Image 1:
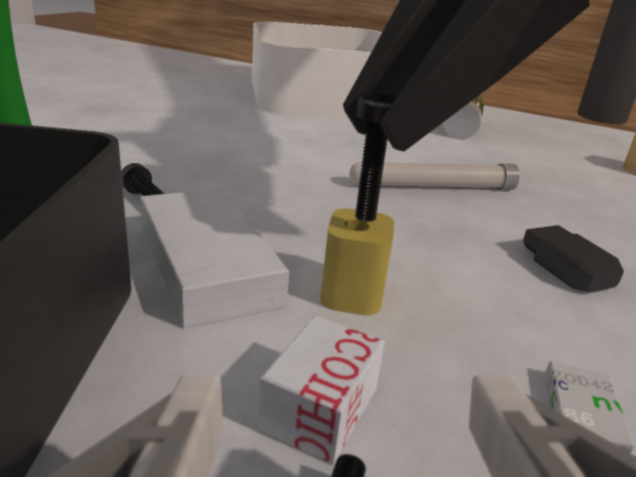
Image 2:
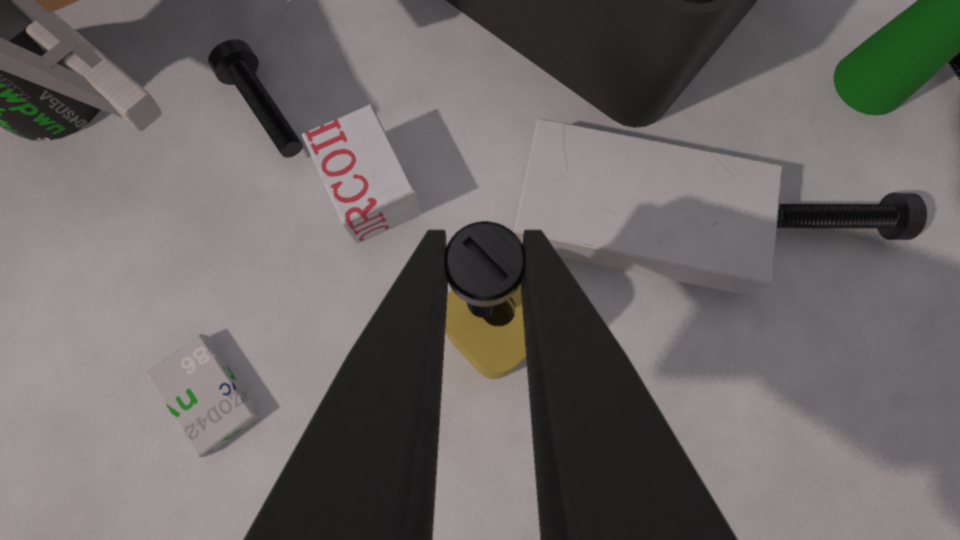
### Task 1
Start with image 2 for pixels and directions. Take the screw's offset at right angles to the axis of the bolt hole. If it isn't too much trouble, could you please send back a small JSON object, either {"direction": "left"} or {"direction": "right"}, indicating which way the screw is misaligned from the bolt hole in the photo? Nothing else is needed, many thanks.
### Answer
{"direction": "left"}
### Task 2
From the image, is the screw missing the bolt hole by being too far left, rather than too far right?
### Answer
Yes
